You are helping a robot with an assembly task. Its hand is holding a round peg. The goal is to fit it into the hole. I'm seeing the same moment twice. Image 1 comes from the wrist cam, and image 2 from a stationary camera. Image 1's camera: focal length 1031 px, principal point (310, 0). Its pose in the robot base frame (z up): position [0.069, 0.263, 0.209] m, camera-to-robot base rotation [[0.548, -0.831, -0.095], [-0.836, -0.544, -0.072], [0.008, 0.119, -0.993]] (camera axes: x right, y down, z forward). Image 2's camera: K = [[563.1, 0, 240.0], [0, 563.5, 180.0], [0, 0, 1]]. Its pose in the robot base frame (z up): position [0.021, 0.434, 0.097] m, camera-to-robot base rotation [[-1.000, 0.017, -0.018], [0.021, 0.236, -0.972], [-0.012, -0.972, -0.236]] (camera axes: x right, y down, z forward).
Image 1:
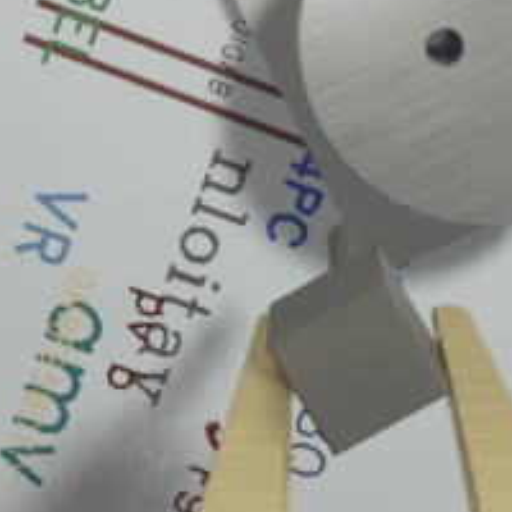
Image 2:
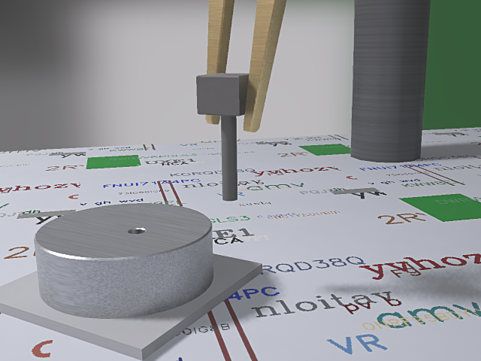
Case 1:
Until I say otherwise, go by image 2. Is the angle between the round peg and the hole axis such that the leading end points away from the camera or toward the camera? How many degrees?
0°

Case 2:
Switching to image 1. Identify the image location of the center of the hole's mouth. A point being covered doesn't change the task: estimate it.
(444, 47)

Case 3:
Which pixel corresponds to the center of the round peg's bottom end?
(344, 239)

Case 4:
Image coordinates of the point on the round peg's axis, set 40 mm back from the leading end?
(356, 344)

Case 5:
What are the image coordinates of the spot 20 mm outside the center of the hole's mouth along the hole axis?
(461, 68)

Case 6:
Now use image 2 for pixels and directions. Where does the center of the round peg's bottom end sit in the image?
(230, 199)

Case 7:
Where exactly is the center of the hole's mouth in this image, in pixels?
(137, 230)

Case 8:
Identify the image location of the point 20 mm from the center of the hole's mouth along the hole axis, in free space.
(134, 181)

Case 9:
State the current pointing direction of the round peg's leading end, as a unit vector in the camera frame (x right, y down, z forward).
[0.01, 0.97, 0.24]

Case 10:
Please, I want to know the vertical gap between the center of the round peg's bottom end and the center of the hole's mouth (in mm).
11.7 mm

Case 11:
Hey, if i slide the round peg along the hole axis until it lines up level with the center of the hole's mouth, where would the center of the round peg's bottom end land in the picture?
(230, 227)

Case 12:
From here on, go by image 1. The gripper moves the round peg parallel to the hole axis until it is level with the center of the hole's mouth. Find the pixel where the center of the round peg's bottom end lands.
(341, 217)

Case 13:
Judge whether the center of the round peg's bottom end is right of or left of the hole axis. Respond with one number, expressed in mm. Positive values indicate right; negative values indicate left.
-27.9
